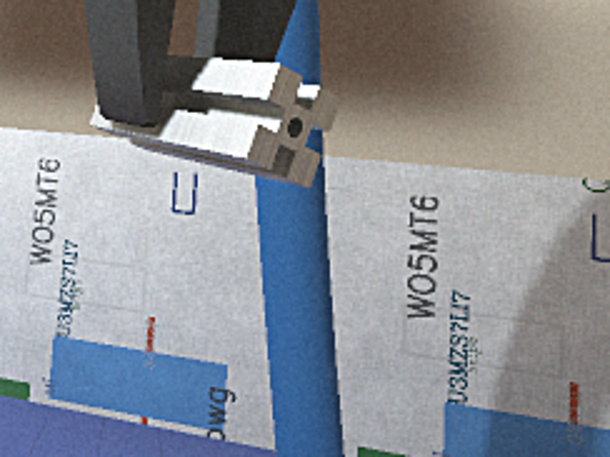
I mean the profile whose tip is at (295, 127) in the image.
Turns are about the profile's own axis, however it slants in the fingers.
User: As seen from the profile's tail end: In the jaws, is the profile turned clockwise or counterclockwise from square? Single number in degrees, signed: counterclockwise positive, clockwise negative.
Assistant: +17
